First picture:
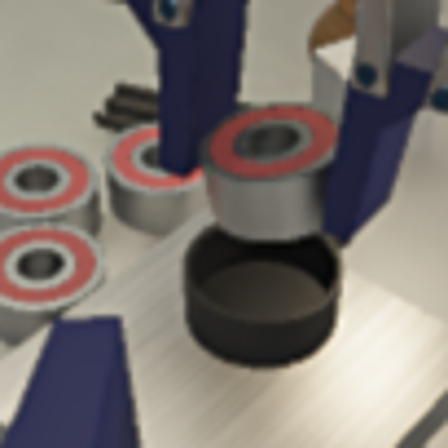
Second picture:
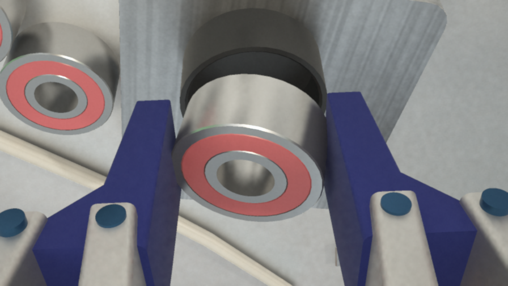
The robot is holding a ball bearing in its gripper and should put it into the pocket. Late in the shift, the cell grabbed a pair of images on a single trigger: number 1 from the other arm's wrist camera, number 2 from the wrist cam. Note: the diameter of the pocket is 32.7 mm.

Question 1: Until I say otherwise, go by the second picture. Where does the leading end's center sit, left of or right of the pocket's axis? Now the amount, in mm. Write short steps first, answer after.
Leading end at (256, 128), pocket at (253, 105)
Gap along the axis ≈ 14.6 mm
Pushed straight in, it lands at (254, 84)
Its miss has a component of 1.5 px right
Scale that way ≈ 4.11 px/mm
Offset = 1.5 / 4.11 = 0.4 mm
Answer: Right, 0.4 mm

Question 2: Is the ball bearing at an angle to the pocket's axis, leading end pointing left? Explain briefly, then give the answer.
Leading end at (256, 128)
10 mm back along its center line: (248, 163)
If it were straight, that would be at (258, 163)
The difference has a component of 9.6 px left
At about 4.8 px/mm, that's 9.6 / 4.8 = 2.0 mm
Its back end leans asin(2.0 / 10) = 12° that way, so its leading end points right
Answer: No

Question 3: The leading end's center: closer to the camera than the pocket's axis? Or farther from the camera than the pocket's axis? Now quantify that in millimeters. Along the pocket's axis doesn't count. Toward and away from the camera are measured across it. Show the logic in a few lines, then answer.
The second picture: leading end at (256, 128), pocket at (253, 105)
The first picture: leading end at (282, 196), pocket at (263, 264)
Let g be the gap along the axis, d the offset away from the second picture's camera, and s the offset to the right in the second picture
s ≈ 0.4 mm
In the second picture it looks 5.1 mm out along the axis: 0.7 g + 0.72 d = 5.1
In the first picture it looks 15.0 mm out along the axis: 0.74 g - 0.61 d - 0.29 s = 15.0
Solving: g = 14.6 mm, d = -7.1 mm
Answer: Closer, 7.1 mm

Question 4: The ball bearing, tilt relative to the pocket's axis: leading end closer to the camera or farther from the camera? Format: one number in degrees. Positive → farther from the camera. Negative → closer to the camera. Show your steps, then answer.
If it were straight, the ball bearing would be seen about 47° from end-on
It's seen about 48° from end-on
Its back end leans 48 - 47 = 1° farther from the camera, so its leading end points closer to the camera
Answer: -1
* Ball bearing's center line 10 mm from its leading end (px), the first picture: (275, 156)
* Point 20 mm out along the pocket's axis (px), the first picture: (266, 193)
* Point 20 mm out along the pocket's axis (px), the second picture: (256, 168)
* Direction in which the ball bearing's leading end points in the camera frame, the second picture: [0.17, -0.74, 0.65]
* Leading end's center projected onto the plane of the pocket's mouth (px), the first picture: (279, 246)
